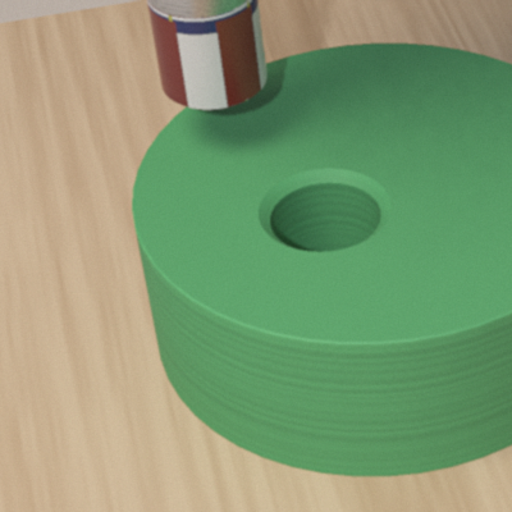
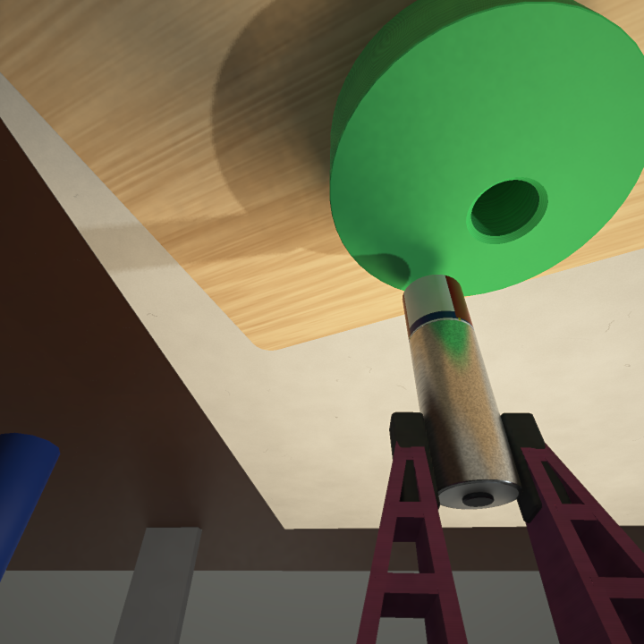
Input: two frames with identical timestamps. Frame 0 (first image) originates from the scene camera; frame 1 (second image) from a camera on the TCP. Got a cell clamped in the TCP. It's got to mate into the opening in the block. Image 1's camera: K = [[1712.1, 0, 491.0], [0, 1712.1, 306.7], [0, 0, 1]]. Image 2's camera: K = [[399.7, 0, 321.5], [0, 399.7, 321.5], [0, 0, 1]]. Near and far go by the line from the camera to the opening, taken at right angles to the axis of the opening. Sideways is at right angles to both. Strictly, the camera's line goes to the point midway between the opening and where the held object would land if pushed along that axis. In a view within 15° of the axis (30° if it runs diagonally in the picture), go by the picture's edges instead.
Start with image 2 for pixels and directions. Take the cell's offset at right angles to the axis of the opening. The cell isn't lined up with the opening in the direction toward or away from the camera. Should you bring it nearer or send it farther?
Nearer
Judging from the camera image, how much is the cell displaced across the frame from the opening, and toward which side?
31 mm toward the left
